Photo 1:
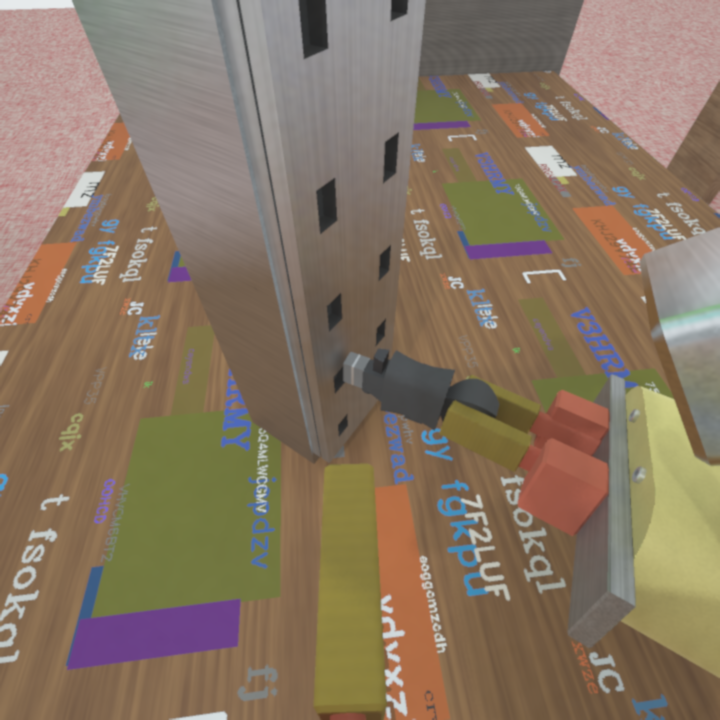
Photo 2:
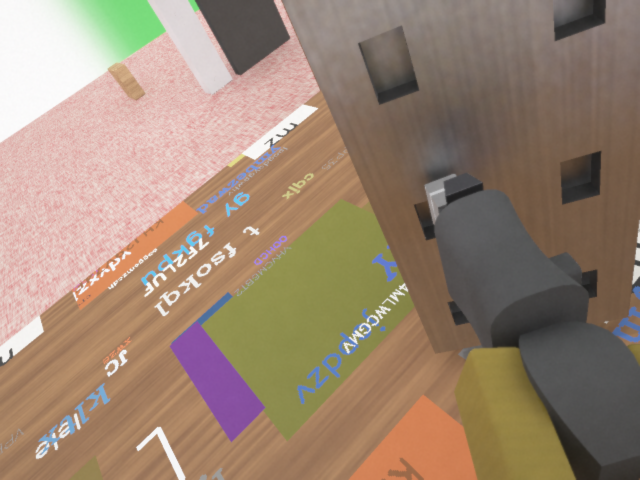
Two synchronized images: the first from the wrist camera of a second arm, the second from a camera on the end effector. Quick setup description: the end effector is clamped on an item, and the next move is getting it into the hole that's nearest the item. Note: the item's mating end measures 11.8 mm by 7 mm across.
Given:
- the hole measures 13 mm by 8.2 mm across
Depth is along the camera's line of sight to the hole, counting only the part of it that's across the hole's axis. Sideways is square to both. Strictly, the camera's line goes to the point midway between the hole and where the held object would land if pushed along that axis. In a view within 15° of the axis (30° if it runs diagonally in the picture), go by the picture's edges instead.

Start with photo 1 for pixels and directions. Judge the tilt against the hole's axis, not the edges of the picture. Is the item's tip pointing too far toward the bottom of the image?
Yes
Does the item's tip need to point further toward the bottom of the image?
No
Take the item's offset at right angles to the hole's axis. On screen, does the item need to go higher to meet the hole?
No
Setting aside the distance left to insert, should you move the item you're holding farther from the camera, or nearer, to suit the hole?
Farther
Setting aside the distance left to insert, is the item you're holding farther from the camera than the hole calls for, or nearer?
Nearer
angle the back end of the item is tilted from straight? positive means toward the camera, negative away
-6°
